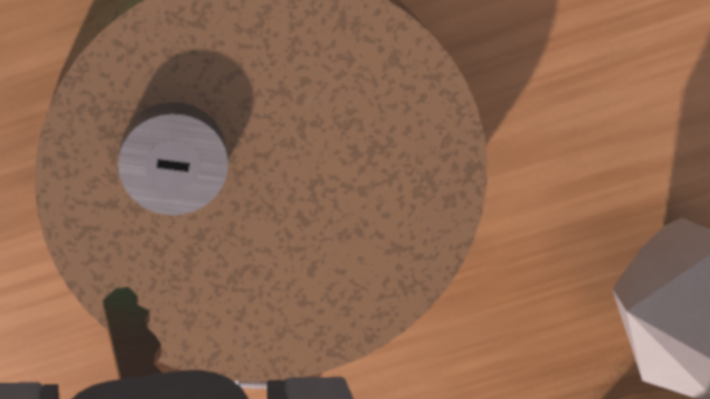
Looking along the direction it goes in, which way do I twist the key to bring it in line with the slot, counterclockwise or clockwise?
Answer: Twist it 9.1° clockwise.
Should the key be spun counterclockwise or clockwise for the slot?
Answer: Clockwise
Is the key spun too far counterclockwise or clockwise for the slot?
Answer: Counterclockwise
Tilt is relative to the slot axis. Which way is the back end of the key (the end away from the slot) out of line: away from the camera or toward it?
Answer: Away from the camera
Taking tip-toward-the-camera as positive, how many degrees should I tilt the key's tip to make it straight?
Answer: -1.9 degrees
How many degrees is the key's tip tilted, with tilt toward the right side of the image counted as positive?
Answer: -11.3°
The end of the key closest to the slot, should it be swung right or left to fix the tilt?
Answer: It should be swung right.
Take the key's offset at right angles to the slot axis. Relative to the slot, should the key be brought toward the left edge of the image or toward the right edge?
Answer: It should be brought toward the right edge.
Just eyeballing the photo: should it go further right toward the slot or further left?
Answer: It should go further right.
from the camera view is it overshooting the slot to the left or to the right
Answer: to the left
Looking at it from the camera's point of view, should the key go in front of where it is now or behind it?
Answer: behind
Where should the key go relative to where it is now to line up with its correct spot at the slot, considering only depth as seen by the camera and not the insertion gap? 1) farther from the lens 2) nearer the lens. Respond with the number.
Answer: 1
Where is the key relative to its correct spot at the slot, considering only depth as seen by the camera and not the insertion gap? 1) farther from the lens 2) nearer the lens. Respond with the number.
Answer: 2
